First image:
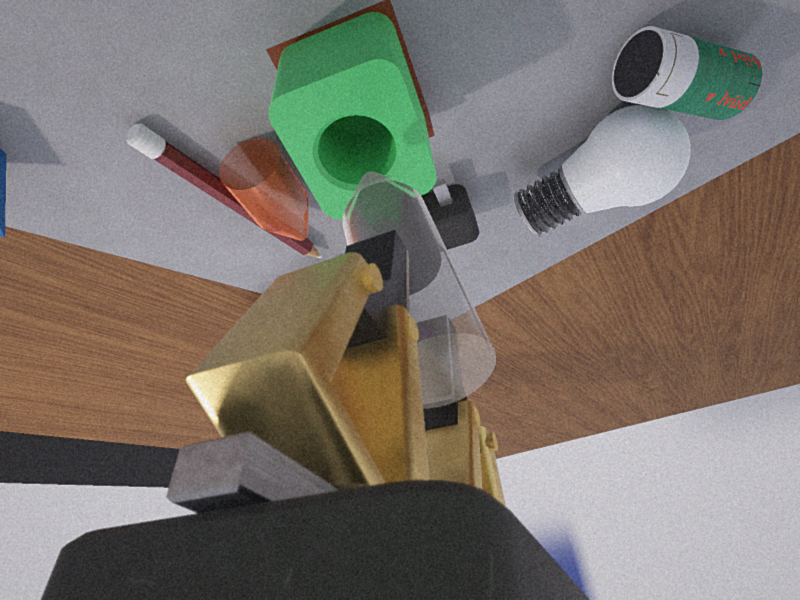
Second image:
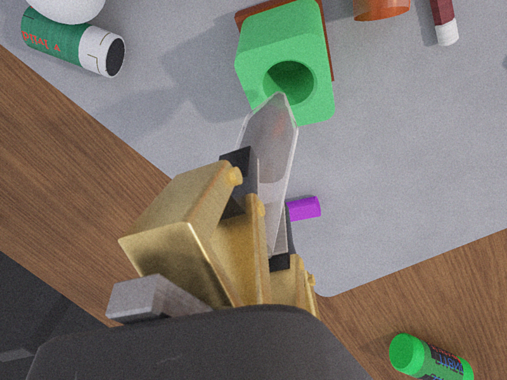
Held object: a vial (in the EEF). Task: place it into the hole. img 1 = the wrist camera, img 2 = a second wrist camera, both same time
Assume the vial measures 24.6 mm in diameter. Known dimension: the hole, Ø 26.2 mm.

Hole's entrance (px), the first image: x=357, y=154
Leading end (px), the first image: x=371, y=180
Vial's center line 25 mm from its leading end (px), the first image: x=386, y=224
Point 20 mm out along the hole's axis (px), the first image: x=358, y=190
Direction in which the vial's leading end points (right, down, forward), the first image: [-0.22, -0.68, 0.70]
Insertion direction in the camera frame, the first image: [-0.07, -0.75, 0.66]
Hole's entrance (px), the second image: x=288, y=86
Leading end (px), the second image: x=279, y=96
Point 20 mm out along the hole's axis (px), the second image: x=287, y=111
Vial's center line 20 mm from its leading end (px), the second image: x=271, y=125
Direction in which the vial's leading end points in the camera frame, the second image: [0.23, -0.81, 0.54]
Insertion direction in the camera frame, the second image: [0.07, -0.79, 0.61]
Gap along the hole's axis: 1.2 cm
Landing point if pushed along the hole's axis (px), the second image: x=280, y=82
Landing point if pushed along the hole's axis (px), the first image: x=370, y=159
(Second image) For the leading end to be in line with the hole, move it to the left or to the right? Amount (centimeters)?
Right, 0.4 cm
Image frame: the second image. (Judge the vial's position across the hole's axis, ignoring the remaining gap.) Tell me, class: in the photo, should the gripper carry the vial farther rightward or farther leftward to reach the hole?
It should carry it farther rightward.
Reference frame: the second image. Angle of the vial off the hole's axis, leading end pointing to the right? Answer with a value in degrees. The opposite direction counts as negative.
9
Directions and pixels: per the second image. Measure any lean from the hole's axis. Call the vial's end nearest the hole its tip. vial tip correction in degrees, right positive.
-9
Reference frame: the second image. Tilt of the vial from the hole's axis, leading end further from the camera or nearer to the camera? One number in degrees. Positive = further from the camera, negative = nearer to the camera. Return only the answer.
-4
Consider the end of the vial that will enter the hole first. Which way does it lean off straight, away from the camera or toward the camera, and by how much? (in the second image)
Toward the camera, 4°
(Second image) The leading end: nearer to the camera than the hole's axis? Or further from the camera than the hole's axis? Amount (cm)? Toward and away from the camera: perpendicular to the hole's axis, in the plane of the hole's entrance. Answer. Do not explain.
Nearer, 0.2 cm
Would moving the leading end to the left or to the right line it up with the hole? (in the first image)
Left
